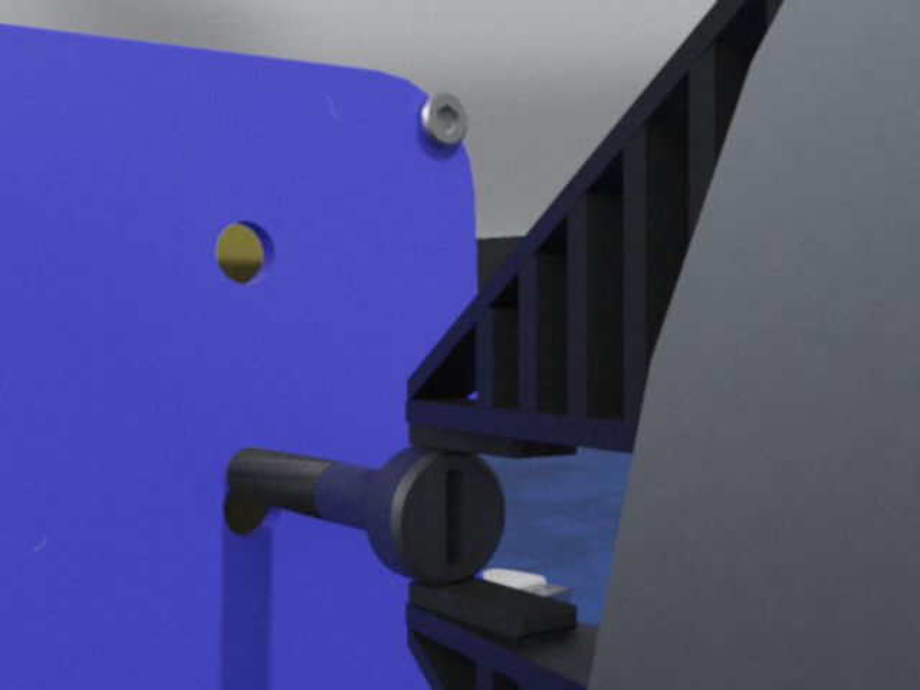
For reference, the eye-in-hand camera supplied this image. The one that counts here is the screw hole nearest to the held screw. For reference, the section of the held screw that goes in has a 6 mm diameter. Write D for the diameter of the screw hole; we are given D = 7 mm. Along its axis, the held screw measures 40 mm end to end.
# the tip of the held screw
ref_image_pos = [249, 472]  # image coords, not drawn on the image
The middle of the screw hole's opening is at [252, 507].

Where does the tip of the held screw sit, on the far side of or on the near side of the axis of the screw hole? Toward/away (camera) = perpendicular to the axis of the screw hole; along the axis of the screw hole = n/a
near side

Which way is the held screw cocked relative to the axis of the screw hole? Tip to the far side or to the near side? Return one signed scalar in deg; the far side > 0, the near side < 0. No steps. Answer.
0

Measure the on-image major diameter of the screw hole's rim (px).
65 px

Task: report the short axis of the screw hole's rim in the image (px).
57 px

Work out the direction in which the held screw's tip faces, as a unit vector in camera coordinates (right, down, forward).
[-0.57, 0.00, 0.82]

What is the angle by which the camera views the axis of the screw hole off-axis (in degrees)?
26°

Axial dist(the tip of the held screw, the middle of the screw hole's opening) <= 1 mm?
yes

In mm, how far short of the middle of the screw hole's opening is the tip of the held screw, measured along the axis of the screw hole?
0.1 mm

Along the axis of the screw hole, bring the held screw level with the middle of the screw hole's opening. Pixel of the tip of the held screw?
[248, 472]

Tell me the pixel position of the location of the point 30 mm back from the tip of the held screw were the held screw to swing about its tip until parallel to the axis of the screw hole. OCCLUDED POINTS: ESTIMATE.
[390, 503]
